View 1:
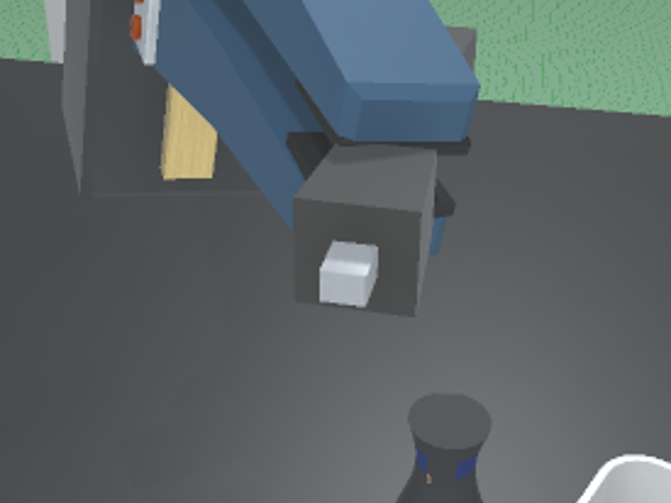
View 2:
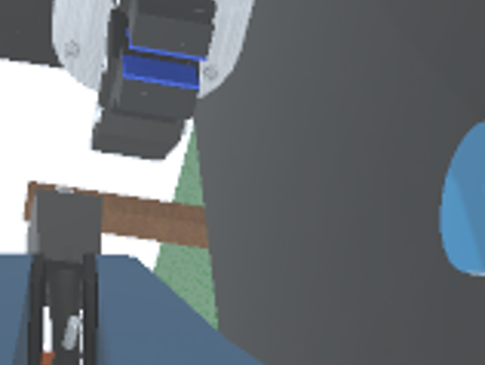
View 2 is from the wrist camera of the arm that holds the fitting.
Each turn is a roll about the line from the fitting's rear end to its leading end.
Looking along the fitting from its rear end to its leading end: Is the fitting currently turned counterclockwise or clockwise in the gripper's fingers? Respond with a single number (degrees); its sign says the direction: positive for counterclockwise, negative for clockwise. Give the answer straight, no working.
-9.1
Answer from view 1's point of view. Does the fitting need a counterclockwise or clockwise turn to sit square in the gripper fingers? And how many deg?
9.1° clockwise
